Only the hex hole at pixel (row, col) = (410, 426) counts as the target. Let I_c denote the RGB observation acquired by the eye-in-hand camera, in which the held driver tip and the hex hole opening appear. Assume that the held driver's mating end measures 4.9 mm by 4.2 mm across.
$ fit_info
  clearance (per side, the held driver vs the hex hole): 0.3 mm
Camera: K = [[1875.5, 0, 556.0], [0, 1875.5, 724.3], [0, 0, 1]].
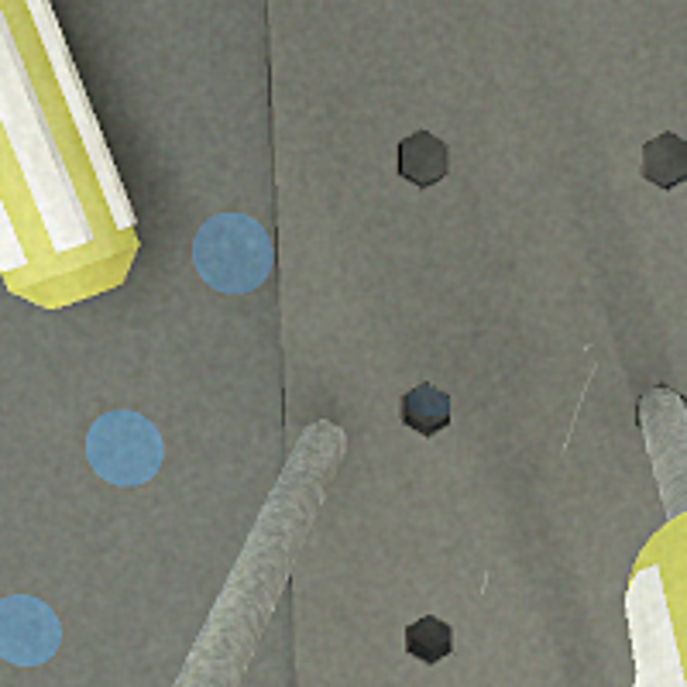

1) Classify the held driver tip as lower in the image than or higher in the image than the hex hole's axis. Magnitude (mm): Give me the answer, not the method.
lower, 2.4 mm

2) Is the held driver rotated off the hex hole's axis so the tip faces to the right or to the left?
right

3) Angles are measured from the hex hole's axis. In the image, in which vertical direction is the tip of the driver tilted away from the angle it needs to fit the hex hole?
Up

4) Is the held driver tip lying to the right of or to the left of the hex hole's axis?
left

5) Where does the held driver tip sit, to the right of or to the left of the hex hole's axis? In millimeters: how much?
left, 10.3 mm

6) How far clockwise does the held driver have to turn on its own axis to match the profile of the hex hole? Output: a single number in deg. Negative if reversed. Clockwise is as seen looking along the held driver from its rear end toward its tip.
0
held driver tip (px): (325, 438)
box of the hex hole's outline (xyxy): [402, 385, 449, 435]
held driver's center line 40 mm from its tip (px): (227, 642)
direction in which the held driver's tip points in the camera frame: [0.11, -0.57, 0.82]
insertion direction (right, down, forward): [-0.01, -0.34, 0.94]
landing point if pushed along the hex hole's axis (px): (328, 433)
